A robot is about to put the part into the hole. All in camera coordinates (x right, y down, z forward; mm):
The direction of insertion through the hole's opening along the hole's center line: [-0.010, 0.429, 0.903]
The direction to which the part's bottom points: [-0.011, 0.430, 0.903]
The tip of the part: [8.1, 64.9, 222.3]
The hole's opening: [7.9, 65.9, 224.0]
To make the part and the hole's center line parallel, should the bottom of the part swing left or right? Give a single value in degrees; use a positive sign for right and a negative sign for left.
0
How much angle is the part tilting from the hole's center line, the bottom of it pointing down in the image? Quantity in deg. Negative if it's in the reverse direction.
0
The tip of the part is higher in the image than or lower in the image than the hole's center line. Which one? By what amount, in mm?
higher, 0.2 mm
